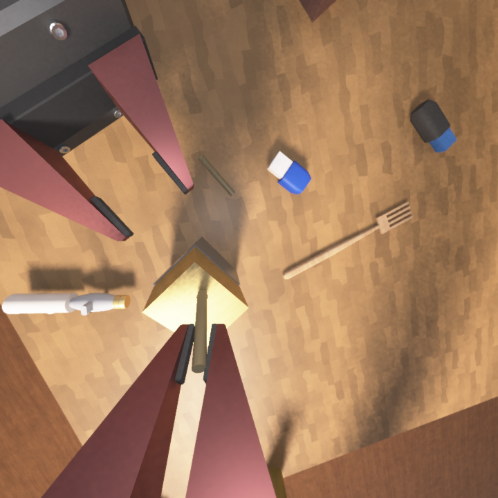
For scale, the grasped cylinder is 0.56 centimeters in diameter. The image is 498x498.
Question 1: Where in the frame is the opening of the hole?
(202, 297)

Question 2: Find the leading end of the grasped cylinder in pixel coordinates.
(202, 293)

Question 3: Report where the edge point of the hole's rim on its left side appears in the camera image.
(196, 297)

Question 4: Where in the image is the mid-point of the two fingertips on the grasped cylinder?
(204, 325)

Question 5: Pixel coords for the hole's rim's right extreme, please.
(207, 296)

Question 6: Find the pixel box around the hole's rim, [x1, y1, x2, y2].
[196, 292, 207, 301]

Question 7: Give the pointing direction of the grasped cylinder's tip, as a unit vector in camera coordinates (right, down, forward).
[-0.18, -0.48, 0.86]

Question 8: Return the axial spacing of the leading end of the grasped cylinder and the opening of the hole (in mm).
1.0 mm

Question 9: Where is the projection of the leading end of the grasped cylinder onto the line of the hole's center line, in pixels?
(202, 297)

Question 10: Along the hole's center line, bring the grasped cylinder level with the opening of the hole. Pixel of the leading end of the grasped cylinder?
(202, 292)

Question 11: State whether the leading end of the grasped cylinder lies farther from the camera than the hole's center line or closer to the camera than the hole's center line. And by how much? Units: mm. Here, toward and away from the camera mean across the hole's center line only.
closer, 2.8 mm

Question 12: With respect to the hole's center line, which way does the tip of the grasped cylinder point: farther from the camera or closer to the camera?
closer

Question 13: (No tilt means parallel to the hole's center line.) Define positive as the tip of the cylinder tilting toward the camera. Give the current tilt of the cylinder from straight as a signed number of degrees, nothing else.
11

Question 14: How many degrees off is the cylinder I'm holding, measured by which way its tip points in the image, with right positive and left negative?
3°

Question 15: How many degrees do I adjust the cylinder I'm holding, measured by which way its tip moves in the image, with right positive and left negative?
-3°
